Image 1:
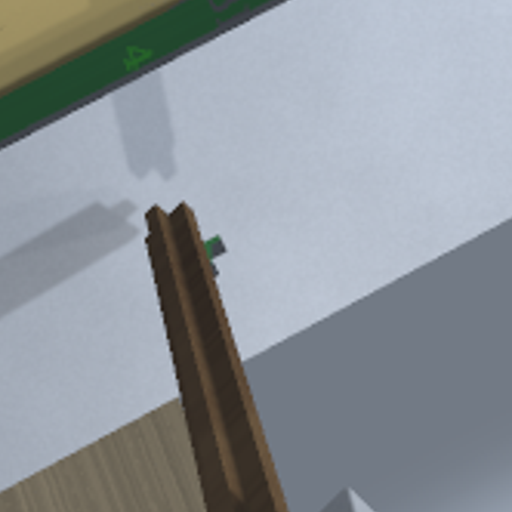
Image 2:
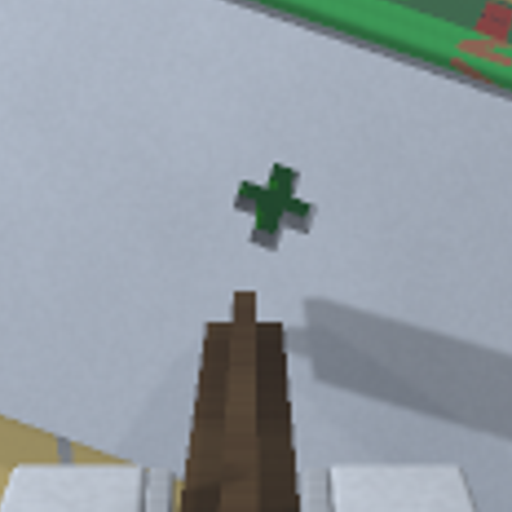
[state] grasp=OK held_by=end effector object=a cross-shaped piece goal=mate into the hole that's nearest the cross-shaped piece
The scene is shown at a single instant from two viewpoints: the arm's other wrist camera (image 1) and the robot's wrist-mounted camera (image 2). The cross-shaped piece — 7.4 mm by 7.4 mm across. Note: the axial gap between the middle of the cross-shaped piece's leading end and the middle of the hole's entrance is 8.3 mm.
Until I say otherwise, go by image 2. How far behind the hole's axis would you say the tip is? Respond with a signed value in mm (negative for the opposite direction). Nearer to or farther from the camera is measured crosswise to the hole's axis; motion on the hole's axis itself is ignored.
9.0
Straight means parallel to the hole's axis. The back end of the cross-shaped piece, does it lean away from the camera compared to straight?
No
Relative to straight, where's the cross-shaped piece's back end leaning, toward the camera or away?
It's leaning toward the camera.
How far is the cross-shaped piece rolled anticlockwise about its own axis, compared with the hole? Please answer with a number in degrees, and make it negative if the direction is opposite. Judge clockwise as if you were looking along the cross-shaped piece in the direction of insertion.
19
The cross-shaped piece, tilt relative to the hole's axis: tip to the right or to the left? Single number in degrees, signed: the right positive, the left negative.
0
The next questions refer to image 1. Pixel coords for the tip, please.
(168, 222)
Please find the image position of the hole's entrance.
(198, 256)
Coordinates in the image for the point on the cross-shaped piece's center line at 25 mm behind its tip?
(196, 327)
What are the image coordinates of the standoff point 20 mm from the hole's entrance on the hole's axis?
(202, 320)
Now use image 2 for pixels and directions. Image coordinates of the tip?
(244, 332)
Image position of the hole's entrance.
(275, 207)
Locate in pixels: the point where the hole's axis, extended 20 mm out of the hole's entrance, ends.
(279, 275)
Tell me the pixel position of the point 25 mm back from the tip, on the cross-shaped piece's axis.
(243, 389)
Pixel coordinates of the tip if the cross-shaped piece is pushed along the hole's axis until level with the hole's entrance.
(244, 301)
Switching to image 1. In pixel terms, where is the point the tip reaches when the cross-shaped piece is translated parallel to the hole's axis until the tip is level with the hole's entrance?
(168, 200)
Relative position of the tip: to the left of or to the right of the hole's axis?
Left
